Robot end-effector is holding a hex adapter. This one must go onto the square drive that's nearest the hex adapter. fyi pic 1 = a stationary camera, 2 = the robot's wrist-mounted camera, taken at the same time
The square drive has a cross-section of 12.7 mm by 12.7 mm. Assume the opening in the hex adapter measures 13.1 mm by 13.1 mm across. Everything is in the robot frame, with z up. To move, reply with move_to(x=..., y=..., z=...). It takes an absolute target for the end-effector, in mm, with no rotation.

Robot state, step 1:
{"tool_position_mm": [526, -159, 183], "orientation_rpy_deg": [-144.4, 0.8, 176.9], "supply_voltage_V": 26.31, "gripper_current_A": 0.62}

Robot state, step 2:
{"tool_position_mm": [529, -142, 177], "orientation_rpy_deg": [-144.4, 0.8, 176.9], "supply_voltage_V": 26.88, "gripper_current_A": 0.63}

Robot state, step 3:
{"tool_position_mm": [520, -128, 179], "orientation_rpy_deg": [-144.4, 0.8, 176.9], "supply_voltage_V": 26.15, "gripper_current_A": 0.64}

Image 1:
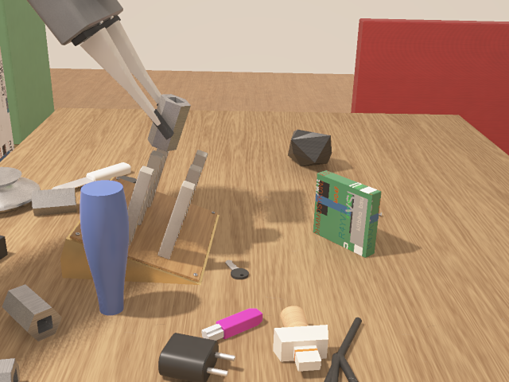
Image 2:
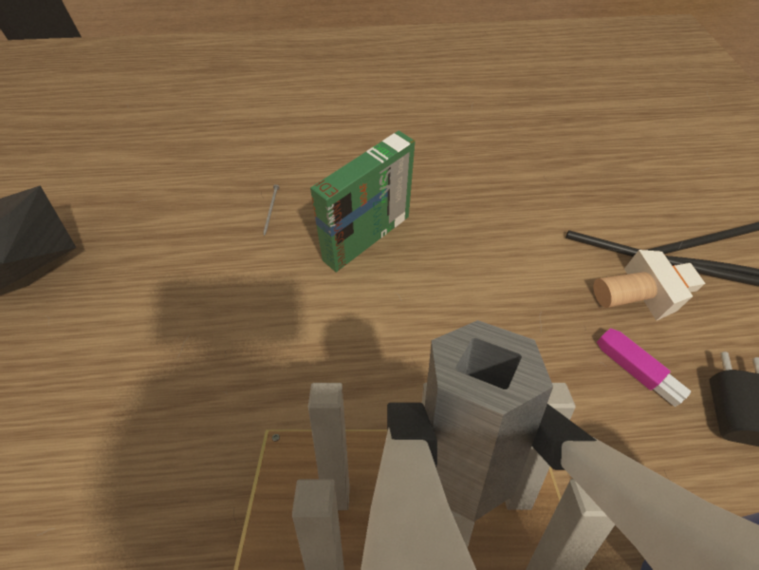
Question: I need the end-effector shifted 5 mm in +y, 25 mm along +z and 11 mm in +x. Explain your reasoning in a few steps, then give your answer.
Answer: Now at [520, -128, 179]
Move by [11, 5, 25]
x: 520 + 11 = 531
y: -128 + 5 = -123
z: 179 + 25 = 204
Answer: move_to(x=531, y=-123, z=204)
